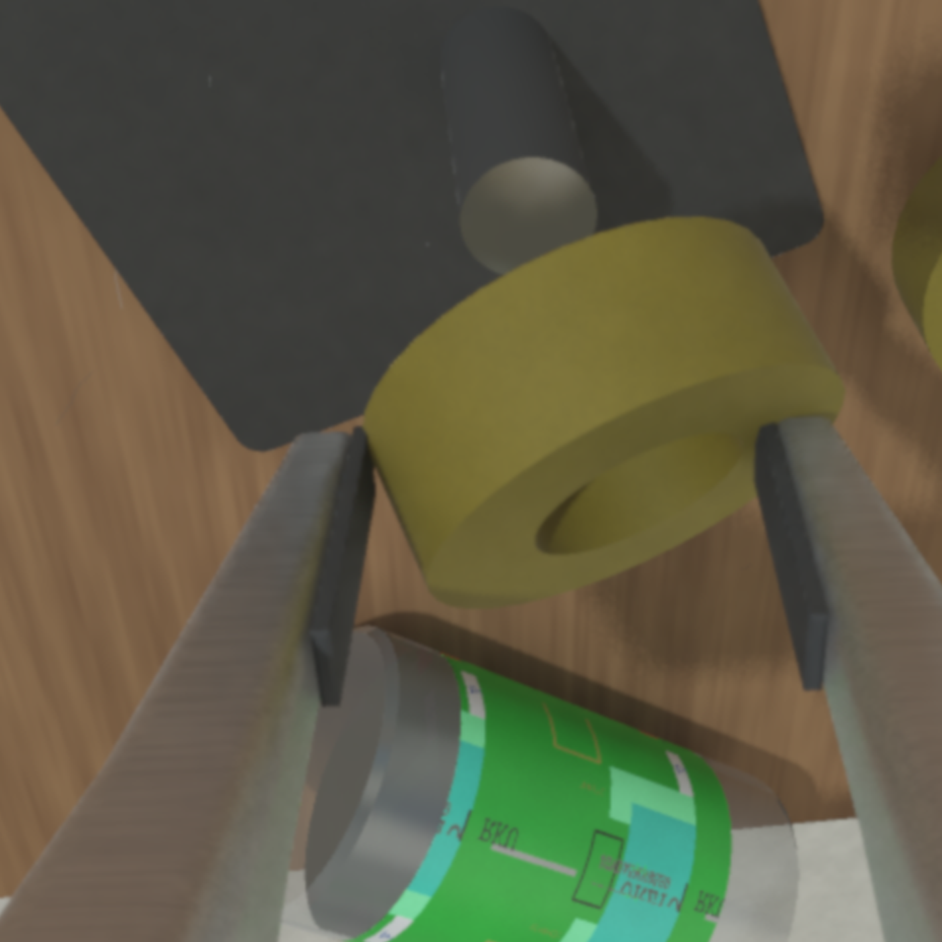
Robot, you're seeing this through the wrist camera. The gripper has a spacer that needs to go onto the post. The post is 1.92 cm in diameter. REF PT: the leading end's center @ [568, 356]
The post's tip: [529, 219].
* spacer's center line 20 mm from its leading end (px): [639, 495]
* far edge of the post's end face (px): [540, 276]
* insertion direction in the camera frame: [-0.12, -0.63, 0.77]
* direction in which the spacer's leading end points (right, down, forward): [-0.42, -0.84, 0.36]
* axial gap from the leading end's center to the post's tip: 33 mm
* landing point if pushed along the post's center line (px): [539, 219]
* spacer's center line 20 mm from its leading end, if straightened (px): [590, 460]
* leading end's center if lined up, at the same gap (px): [556, 356]
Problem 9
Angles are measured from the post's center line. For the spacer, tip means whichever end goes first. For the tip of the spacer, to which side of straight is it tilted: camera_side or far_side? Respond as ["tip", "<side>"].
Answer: ["tip", "camera_side"]
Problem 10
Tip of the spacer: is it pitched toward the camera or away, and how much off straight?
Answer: Toward, 29°
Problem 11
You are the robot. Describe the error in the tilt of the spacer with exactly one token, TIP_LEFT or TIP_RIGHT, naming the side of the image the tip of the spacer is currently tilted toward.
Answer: TIP_LEFT
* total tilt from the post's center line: 32°
